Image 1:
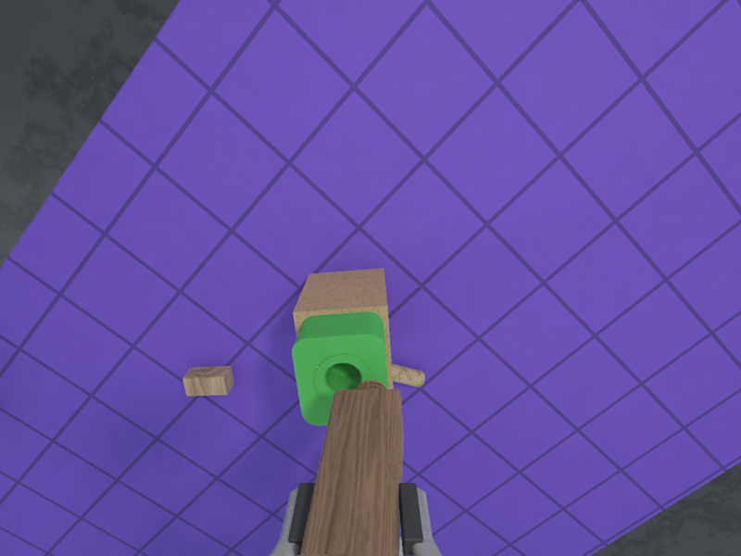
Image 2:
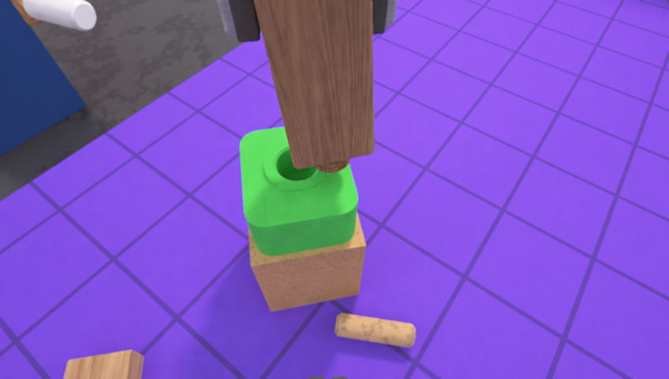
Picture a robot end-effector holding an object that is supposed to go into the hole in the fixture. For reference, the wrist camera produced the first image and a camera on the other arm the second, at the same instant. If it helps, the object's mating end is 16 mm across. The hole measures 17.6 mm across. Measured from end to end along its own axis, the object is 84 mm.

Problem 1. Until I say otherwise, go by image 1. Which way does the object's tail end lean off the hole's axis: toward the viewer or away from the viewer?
away
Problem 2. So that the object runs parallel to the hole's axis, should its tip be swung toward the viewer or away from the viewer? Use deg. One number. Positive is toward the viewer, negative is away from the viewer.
-2.5
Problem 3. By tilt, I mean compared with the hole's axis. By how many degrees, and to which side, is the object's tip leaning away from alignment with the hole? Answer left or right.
4.5 degrees, right
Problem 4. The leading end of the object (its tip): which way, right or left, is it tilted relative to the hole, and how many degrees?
Right, 4.5°
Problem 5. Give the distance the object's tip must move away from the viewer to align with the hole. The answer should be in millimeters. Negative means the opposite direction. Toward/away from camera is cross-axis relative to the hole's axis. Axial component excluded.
-3
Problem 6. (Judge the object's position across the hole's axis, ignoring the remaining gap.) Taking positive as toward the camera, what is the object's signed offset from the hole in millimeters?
-3 mm
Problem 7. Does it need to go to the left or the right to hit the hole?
left
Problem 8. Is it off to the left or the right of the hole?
right
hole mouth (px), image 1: (343, 379)
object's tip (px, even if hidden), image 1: (372, 393)
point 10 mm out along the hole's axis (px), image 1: (342, 392)
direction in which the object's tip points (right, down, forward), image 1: [0.08, -0.38, 0.92]
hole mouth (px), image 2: (297, 162)
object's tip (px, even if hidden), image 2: (331, 157)
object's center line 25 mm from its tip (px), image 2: (325, 113)
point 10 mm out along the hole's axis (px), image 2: (295, 146)
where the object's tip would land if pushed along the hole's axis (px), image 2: (331, 166)
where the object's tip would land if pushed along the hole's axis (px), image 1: (372, 386)
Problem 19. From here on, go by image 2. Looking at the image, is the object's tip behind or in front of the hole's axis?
in front
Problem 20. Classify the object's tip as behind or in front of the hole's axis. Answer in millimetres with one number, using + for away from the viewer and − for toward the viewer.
-3
